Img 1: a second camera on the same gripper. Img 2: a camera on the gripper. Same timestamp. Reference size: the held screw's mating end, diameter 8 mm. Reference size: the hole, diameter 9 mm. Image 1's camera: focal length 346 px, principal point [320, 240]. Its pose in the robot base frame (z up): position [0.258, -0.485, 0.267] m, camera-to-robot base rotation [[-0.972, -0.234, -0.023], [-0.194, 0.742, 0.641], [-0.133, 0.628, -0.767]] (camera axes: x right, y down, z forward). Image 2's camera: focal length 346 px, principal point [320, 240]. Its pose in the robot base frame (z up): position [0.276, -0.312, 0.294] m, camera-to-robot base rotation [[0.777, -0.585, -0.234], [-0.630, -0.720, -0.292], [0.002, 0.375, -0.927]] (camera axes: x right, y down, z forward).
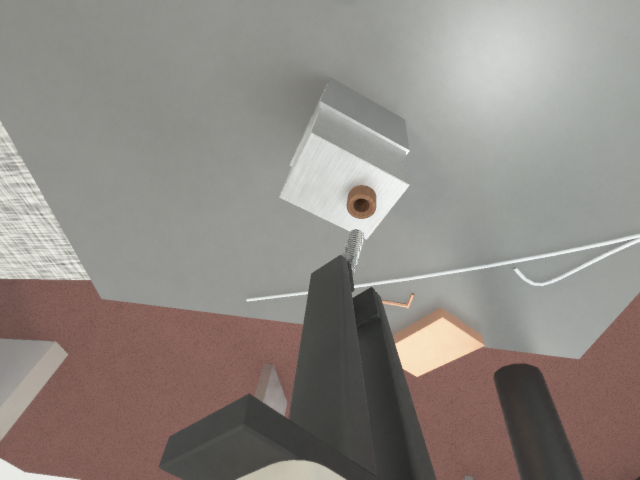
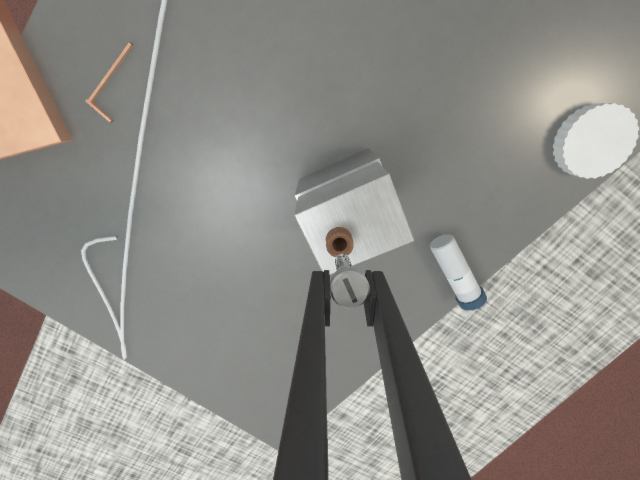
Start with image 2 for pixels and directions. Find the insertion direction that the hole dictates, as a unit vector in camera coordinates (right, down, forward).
[0.00, -0.37, 0.93]
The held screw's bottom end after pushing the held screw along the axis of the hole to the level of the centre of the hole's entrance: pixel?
[339, 243]
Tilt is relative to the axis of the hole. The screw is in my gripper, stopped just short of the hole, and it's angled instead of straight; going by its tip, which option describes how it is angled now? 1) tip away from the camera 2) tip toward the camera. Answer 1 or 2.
1
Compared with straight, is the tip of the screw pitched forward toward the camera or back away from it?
The tip is pitched back away from the camera.
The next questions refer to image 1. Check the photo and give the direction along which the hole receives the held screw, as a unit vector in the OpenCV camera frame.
[0.13, -0.63, 0.77]
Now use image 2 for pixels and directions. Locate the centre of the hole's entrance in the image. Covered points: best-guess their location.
[339, 245]
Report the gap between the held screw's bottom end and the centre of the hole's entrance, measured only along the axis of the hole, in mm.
23.1
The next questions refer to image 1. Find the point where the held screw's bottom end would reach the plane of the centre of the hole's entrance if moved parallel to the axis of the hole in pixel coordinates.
[359, 208]
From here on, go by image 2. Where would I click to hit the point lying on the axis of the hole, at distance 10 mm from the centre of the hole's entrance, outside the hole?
[340, 252]
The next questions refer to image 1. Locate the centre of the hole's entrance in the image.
[361, 207]
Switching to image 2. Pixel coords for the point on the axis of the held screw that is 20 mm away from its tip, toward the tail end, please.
[344, 270]
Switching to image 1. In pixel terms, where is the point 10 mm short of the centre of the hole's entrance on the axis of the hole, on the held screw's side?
[360, 217]
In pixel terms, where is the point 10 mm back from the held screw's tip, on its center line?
[352, 248]
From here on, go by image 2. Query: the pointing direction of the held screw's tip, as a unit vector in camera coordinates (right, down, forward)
[0.00, -0.17, 0.98]
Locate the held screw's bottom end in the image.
[342, 260]
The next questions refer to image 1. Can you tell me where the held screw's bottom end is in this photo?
[357, 234]
